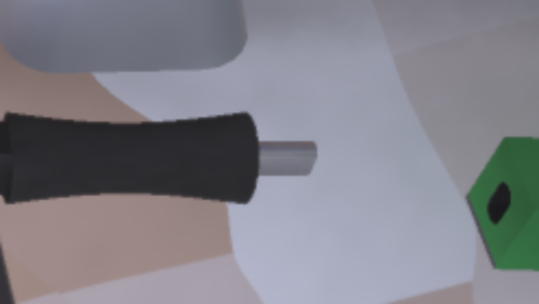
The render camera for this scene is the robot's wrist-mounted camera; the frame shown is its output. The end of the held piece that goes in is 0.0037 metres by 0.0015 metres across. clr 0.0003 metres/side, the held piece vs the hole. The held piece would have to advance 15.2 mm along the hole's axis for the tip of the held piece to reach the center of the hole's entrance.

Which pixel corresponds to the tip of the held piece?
(311, 158)
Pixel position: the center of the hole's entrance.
(498, 203)
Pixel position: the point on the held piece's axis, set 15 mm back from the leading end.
(126, 158)
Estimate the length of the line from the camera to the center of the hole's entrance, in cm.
13.2 cm
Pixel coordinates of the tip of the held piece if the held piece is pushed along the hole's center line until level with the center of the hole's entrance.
(496, 164)
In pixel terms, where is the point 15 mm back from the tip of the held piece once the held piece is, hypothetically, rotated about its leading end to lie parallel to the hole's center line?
(127, 152)
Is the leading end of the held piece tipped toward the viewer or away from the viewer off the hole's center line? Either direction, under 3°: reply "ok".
ok
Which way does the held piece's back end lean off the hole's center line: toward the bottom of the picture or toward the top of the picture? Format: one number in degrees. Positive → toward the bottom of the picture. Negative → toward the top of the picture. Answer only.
1.8
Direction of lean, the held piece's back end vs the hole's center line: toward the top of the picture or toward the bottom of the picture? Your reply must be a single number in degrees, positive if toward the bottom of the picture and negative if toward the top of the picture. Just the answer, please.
1.8
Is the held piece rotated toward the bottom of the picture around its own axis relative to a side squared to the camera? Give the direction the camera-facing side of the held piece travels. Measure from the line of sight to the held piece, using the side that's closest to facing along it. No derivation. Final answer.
No
